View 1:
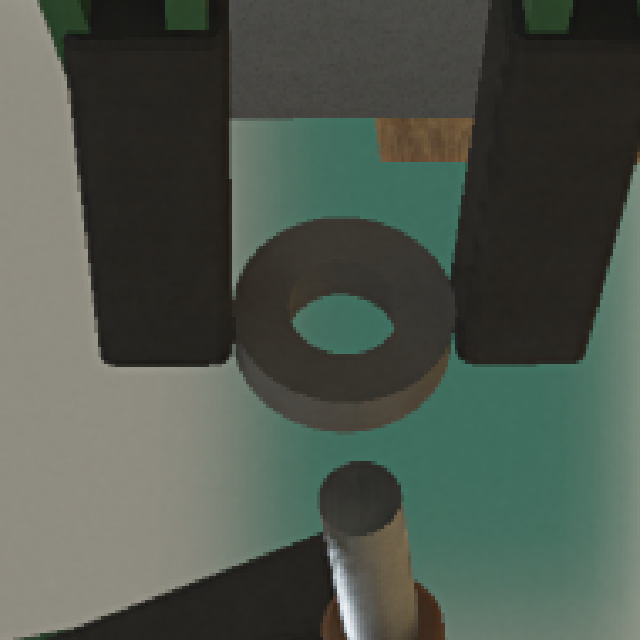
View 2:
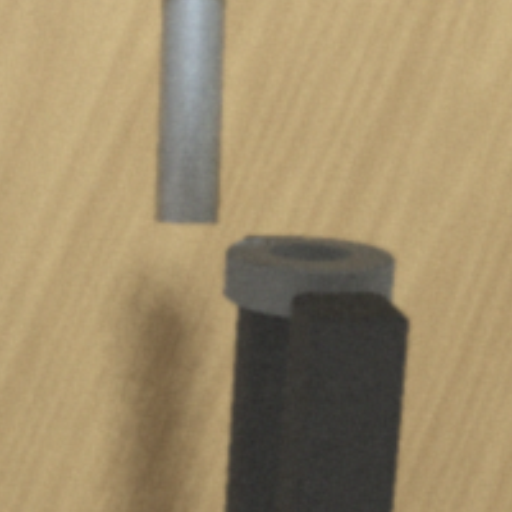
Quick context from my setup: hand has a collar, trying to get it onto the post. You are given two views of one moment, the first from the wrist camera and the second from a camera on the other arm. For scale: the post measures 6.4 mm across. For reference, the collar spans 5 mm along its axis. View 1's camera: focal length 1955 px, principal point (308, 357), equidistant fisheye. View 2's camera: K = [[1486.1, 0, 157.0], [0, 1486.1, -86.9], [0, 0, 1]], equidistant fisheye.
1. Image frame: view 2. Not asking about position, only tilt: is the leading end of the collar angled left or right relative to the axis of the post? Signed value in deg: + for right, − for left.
1
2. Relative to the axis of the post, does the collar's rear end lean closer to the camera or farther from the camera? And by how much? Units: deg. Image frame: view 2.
farther, 7°
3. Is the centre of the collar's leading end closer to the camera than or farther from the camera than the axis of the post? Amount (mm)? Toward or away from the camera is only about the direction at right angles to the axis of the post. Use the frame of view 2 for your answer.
farther, 2 mm
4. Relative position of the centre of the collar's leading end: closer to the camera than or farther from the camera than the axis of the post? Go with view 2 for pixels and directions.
farther
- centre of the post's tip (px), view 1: (359, 497)
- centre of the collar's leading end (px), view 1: (342, 340)
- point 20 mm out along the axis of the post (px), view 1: (335, 358)
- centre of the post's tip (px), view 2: (186, 222)
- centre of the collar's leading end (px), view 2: (310, 252)
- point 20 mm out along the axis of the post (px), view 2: (179, 420)
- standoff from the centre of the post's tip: 3 mm
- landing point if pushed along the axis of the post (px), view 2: (311, 224)
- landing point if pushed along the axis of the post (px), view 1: (345, 358)
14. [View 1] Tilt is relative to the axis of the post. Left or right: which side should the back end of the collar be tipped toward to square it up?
Left
